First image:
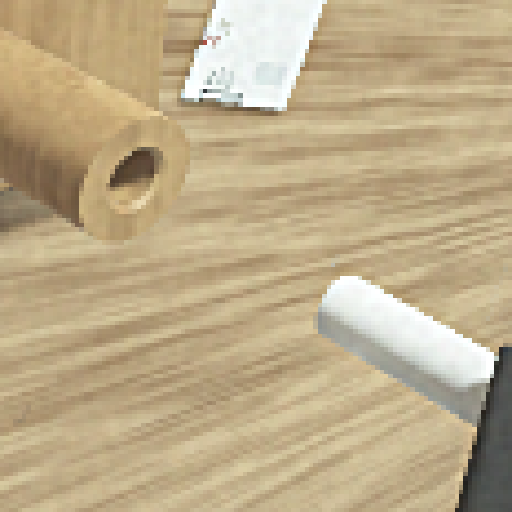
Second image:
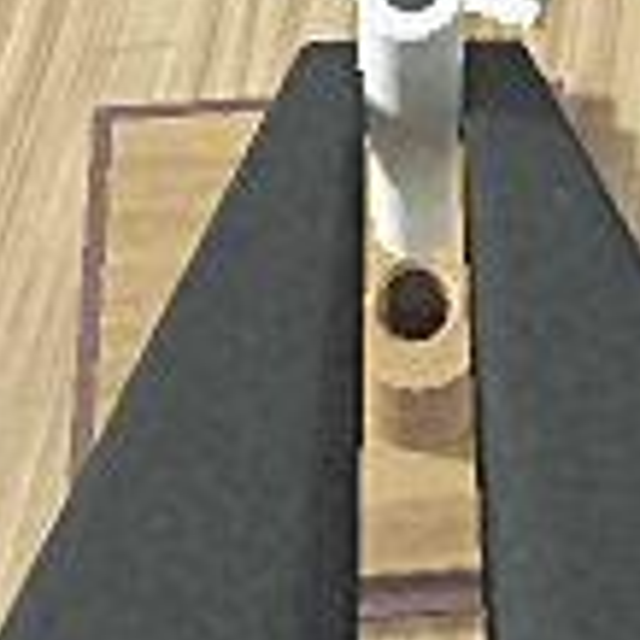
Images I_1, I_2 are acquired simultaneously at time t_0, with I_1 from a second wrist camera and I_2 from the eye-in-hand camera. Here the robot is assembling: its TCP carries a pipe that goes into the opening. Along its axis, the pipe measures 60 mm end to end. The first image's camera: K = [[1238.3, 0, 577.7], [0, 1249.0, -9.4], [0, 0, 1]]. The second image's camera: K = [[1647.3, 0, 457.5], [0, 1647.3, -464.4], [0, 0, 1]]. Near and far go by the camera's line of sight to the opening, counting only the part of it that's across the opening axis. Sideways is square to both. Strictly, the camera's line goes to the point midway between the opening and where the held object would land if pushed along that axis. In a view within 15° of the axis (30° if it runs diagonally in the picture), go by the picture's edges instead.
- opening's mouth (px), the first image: (137, 179)
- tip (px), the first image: (338, 305)
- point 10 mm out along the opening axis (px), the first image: (184, 207)
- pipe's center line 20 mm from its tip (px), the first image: (459, 376)
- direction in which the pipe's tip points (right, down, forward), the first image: [-0.84, -0.32, 0.45]
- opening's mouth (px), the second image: (416, 302)
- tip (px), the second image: (414, 218)
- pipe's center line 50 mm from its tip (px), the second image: (411, 33)
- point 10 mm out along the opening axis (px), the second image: (416, 280)
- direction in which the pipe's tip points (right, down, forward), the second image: [-0.02, 0.62, 0.78]
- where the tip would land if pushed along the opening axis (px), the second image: (416, 316)
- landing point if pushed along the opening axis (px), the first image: (127, 182)
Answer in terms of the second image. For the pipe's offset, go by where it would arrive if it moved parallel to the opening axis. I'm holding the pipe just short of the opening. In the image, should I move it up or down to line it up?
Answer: up
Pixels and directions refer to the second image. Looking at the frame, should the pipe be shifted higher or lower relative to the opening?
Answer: Higher
